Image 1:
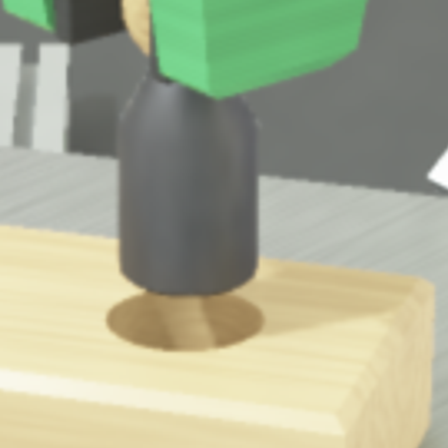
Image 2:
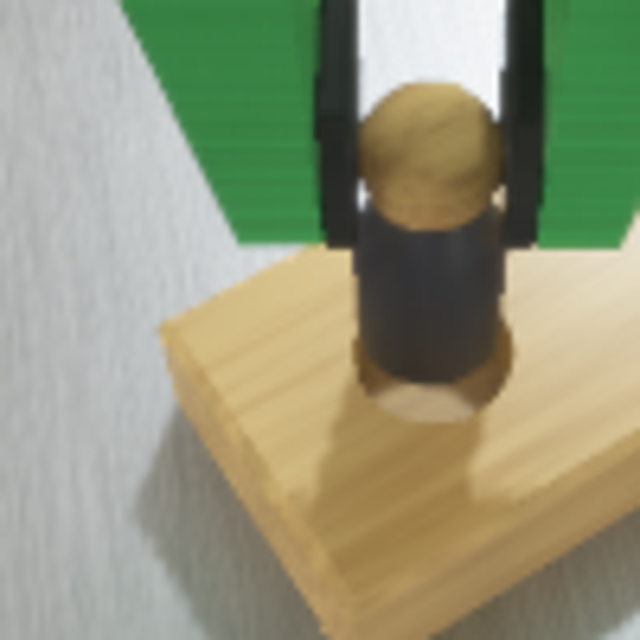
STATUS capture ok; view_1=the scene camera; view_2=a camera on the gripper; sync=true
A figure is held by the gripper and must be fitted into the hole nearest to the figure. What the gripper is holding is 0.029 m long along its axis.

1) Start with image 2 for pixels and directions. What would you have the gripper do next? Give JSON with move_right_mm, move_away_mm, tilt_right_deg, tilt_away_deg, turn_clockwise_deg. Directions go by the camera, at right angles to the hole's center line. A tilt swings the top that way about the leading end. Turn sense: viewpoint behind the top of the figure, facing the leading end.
{"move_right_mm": 0.4, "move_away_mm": 0.1, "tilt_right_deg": 0, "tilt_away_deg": 0, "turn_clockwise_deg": 0}
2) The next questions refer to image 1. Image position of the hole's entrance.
(185, 319)
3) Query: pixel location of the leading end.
(188, 272)
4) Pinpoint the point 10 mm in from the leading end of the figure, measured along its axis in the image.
(188, 163)
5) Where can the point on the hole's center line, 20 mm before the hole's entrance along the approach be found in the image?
(185, 101)
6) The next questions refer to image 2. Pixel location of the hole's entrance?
(433, 351)
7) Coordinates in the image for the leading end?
(429, 325)
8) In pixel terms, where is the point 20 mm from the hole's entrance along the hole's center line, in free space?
(434, 221)
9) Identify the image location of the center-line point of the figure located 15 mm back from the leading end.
(429, 226)
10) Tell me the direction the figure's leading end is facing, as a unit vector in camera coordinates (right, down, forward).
[-0.01, 0.50, 0.86]
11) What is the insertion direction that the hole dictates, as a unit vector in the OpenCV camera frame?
[-0.01, 0.50, 0.86]
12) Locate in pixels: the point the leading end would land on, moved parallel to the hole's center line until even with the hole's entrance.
(429, 351)
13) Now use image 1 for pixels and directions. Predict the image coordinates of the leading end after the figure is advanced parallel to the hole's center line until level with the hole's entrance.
(188, 320)
